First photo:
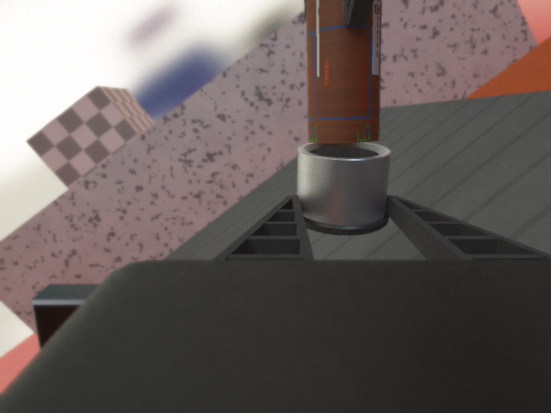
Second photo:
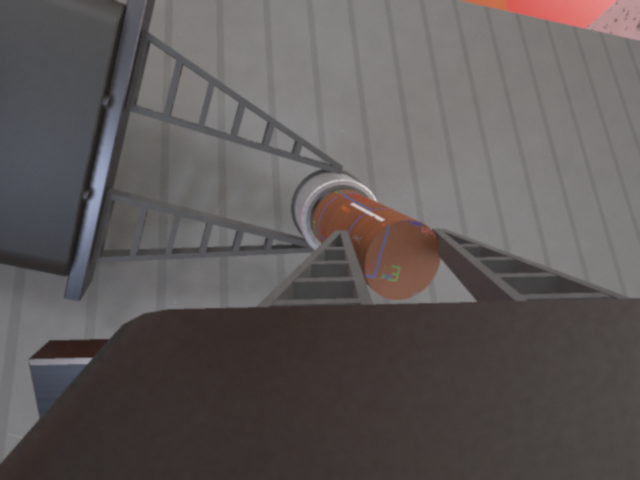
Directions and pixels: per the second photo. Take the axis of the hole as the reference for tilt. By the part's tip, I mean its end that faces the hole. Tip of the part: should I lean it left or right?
Right.
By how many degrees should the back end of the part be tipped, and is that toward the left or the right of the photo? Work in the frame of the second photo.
9°, toward the left.
